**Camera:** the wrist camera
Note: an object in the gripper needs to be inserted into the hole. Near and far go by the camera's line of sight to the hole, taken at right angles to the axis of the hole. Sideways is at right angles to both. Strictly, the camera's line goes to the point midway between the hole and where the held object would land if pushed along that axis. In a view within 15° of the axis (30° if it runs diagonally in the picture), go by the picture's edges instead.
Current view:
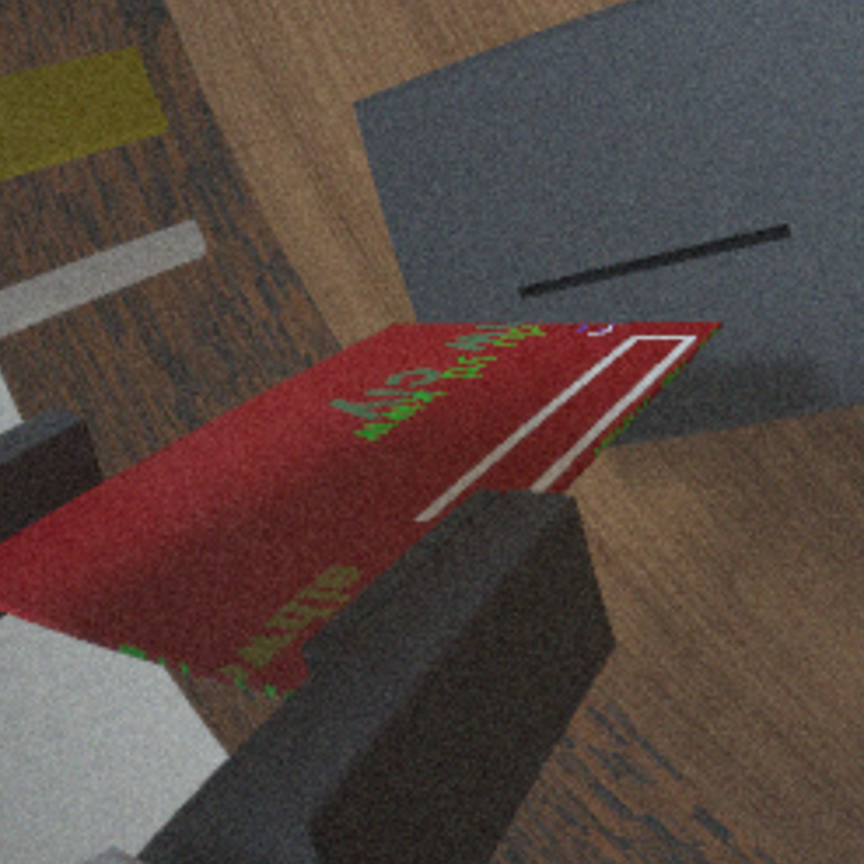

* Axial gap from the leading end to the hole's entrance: 31.5 mm
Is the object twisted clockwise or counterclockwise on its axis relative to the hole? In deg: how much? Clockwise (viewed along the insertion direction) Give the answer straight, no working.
Clockwise, 11.4 degrees
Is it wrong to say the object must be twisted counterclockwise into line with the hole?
No
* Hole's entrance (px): (643, 265)
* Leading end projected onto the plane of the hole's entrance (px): (641, 264)
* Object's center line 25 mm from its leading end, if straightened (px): (445, 393)
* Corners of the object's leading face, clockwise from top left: (402, 322), (712, 321), (713, 327), (403, 328)
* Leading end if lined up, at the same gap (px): (548, 326)
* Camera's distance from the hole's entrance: 17.6 cm
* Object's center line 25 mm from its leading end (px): (459, 384)
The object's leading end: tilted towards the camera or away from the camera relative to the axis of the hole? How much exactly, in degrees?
Away, 6.4 degrees
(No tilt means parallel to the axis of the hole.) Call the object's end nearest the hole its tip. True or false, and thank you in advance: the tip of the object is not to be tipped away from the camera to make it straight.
True
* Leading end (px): (546, 326)
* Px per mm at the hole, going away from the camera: 5.0
